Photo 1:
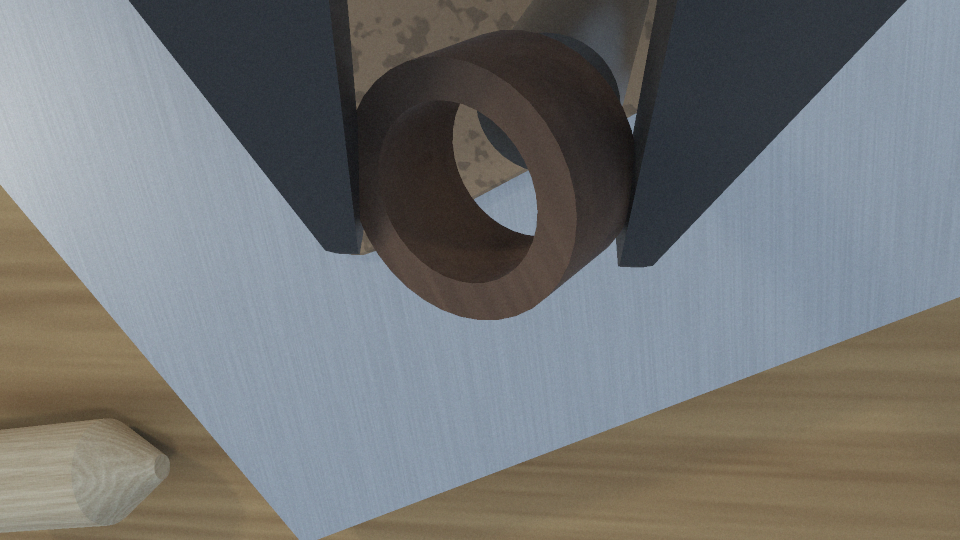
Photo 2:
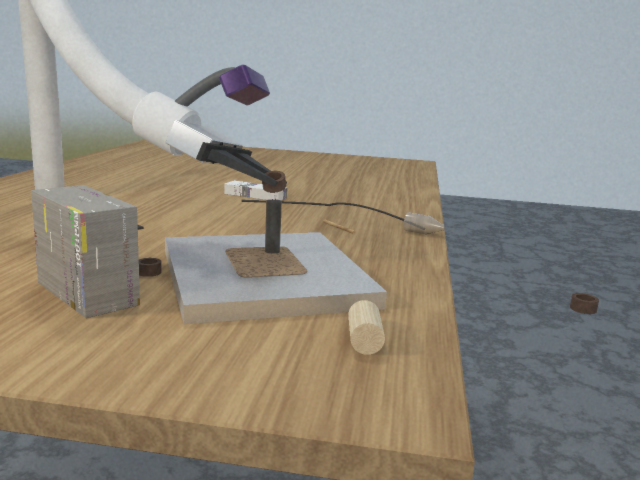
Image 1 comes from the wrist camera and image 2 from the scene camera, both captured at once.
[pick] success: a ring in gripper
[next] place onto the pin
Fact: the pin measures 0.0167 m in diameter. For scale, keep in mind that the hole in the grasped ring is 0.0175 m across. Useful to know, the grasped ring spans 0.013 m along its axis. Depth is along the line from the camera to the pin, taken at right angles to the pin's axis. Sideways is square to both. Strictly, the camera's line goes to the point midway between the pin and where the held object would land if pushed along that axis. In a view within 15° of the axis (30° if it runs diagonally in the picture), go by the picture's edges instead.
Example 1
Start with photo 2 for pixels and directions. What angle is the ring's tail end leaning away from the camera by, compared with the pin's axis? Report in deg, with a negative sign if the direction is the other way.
-19
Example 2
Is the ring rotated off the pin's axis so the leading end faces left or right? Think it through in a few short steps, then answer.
Leading end at (274, 186)
10 mm back along its center line: (273, 178)
If it were straight, that would be at (274, 177)
The difference has a component of 1.3 px left
At about 0.95 px/mm, that's 1.3 / 0.95 = 1.4 mm
Its tail end leans asin(1.4 / 10) = 8° that way, so its leading end points right
Answer: right
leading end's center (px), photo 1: (524, 155)
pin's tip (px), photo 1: (547, 105)
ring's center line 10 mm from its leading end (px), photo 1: (469, 186)
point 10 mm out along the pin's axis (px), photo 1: (532, 135)
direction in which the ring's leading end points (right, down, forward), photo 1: [0.54, -0.38, 0.75]
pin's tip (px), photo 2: (274, 200)
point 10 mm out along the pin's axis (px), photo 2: (274, 191)
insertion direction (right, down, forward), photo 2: [-0.05, 0.96, 0.28]
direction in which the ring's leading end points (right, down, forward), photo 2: [0.07, 0.81, 0.58]
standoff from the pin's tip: 15.4 mm
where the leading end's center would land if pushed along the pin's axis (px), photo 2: (274, 200)
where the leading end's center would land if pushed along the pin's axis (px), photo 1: (547, 106)
